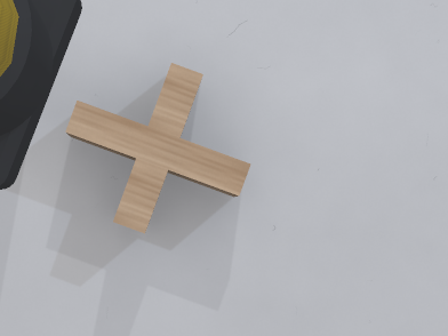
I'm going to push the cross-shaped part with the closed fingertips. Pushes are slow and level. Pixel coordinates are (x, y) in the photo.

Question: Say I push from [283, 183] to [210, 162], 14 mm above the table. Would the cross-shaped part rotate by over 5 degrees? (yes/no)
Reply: no

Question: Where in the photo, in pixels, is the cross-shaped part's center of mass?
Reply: [158, 150]
